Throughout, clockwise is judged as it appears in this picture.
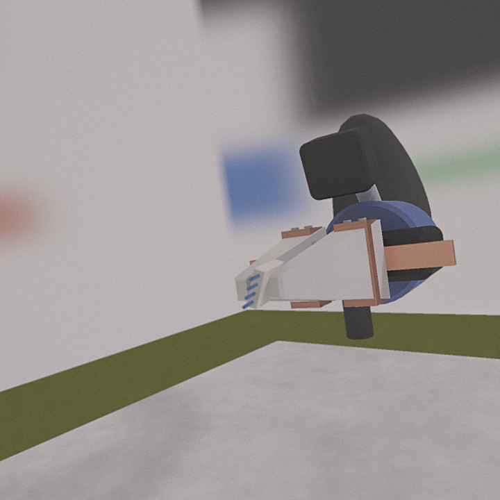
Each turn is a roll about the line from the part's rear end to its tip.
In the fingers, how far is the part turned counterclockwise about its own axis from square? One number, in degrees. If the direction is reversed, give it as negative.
-24

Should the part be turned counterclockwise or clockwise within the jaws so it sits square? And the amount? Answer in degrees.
24° counterclockwise
